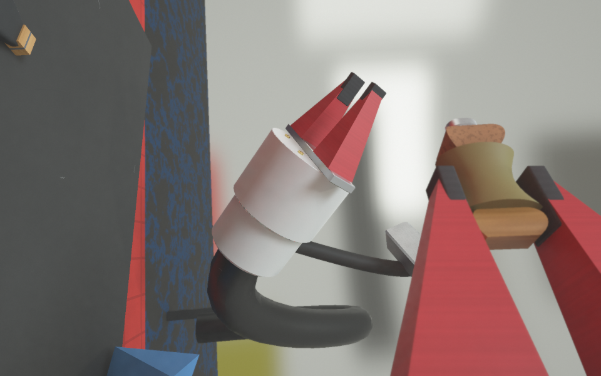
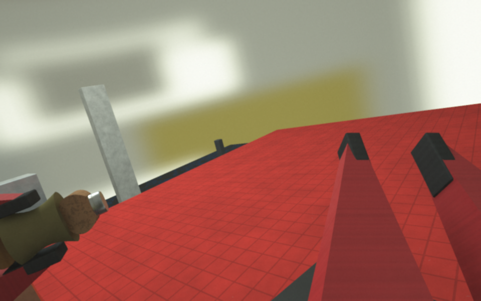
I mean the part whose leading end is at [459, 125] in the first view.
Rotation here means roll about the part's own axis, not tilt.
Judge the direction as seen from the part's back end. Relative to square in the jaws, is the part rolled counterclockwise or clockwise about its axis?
Counterclockwise
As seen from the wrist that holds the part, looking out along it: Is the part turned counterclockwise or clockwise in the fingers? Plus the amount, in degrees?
Counterclockwise, 5°
